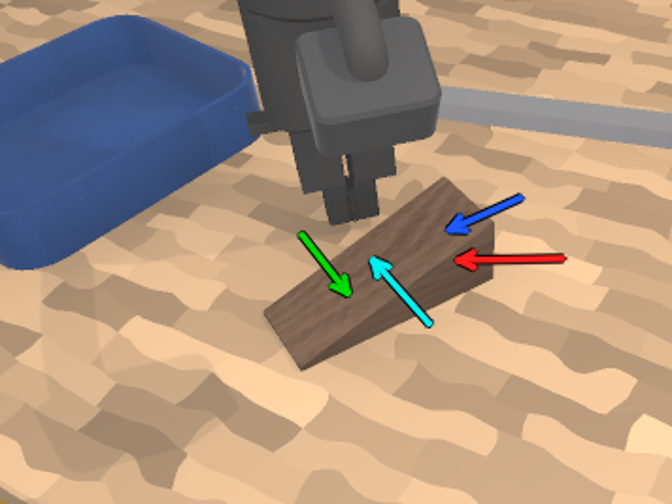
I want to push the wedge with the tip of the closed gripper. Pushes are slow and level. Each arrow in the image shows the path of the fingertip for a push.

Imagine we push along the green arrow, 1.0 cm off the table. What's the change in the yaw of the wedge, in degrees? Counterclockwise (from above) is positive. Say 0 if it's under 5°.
28
